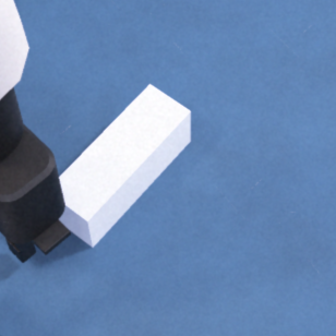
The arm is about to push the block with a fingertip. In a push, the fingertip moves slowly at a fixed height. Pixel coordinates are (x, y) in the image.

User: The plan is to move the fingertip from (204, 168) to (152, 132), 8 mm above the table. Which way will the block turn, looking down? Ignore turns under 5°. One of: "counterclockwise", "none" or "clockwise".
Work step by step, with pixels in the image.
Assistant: In the image, it goes mostly left.
The center of mass is at (121, 164). Projected to the push's height, it's at (122, 173).
The push's line passes above the center of mass.
Pushing left, above the center of mass, turns it counterclockwise.
Answer: counterclockwise
